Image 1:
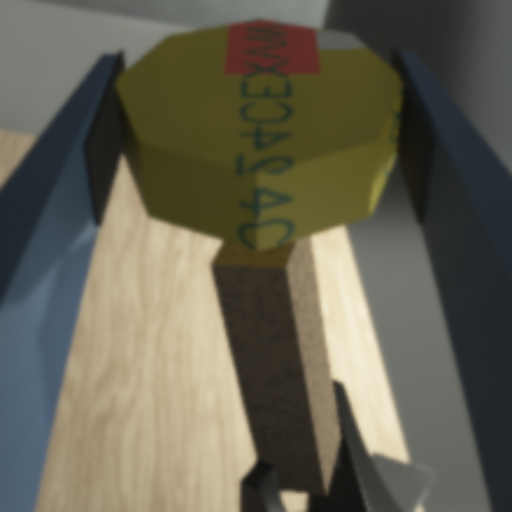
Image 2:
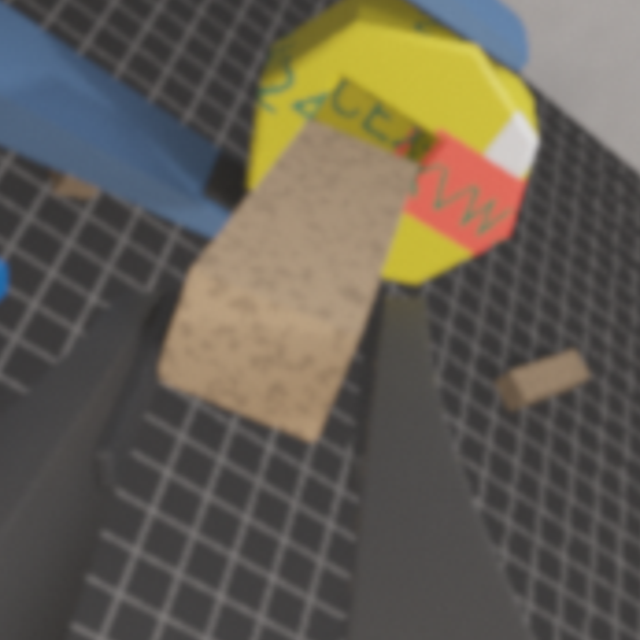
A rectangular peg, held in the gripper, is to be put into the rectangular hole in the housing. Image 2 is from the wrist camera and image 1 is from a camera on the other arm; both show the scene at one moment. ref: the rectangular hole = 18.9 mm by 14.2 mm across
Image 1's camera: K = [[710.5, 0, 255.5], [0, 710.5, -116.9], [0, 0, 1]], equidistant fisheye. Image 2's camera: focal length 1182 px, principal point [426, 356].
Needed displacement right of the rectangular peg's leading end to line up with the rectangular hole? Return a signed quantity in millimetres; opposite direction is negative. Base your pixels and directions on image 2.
2.0
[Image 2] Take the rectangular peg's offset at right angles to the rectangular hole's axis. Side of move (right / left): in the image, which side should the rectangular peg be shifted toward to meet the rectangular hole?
Right
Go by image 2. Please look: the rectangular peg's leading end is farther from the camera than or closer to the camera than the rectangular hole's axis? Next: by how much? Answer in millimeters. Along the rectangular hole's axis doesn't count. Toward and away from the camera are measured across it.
0.0 mm
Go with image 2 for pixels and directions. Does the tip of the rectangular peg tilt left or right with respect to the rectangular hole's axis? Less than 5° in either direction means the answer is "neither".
Right
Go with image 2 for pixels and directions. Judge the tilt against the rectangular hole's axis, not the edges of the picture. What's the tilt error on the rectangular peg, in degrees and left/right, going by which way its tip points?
6° right
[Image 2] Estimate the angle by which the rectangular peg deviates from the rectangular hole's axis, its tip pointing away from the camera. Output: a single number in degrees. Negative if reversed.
12
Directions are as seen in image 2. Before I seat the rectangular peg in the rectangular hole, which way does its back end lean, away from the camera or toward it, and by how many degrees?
Toward the camera, by 12 degrees.
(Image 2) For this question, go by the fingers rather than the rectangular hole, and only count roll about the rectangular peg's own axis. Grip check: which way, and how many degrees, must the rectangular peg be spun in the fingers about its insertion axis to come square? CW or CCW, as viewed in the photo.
CCW 21°
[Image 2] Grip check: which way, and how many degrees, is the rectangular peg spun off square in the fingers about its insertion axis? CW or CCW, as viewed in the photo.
CW 21°
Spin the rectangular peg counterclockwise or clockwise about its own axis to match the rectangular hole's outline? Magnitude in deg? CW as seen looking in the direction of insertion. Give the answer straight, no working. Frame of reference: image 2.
Clockwise, 13°
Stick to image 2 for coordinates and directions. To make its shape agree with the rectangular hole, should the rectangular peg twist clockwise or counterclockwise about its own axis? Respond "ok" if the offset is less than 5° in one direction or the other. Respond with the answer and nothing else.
Clockwise
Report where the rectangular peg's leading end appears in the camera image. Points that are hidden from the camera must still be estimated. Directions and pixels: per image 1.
[260, 237]
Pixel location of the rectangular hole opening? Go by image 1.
[265, 177]
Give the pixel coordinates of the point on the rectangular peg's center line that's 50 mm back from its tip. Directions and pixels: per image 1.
[295, 421]
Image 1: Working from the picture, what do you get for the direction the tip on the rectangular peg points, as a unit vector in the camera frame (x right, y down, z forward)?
[-0.15, -0.99, -0.07]
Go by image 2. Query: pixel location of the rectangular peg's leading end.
[348, 181]
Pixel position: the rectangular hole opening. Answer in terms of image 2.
[366, 144]
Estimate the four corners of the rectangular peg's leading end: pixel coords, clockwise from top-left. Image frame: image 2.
[308, 118], [419, 165], [387, 241], [279, 196]
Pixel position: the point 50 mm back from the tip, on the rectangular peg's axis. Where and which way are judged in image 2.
[284, 303]
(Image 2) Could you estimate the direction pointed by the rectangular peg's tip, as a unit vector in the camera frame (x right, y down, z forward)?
[0.09, -0.41, 0.91]
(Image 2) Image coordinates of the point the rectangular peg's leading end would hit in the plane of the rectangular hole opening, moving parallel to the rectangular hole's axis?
[354, 142]
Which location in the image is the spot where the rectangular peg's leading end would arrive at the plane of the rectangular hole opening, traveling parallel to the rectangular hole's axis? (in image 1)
[260, 183]
